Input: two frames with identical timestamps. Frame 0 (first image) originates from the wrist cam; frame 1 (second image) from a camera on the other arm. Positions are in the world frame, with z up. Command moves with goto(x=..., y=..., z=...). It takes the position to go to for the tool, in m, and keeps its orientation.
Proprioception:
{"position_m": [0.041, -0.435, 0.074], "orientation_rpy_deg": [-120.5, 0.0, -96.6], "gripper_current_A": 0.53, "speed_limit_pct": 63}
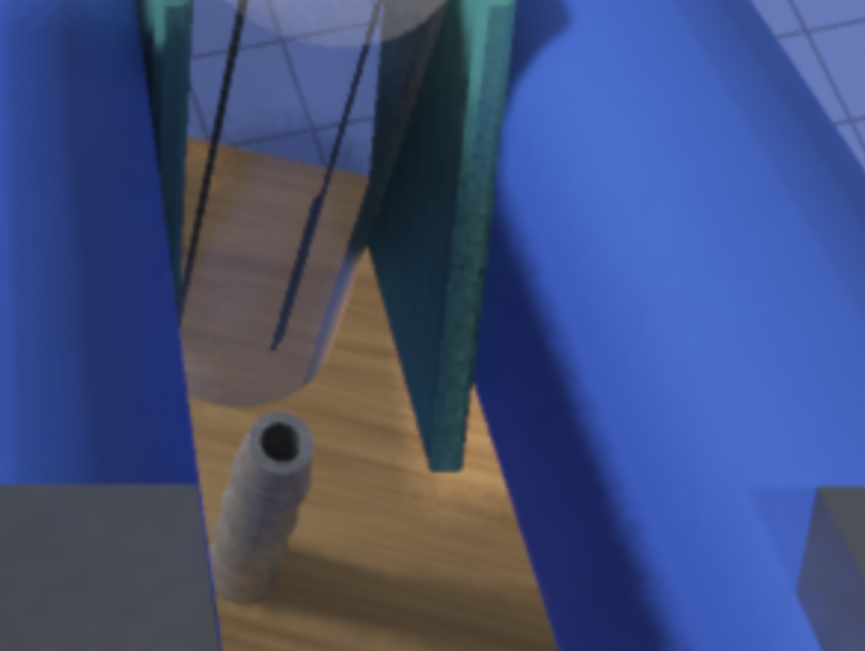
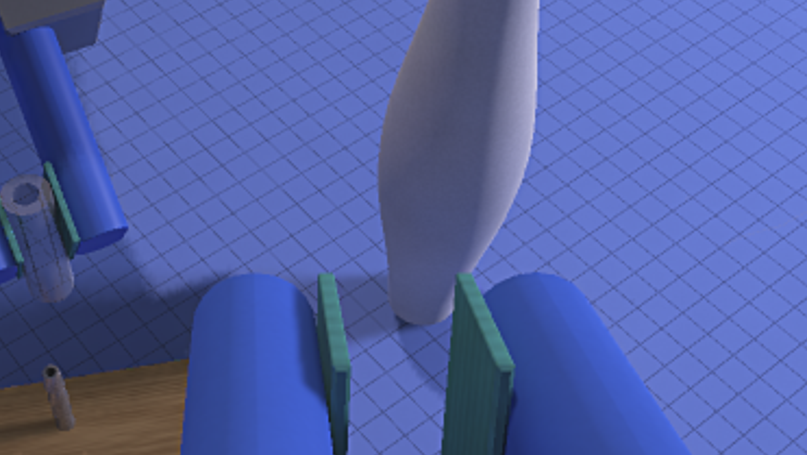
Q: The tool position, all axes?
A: [0.041, -0.435, 0.074]
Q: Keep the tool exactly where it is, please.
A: goto(x=0.041, y=-0.435, z=0.074)
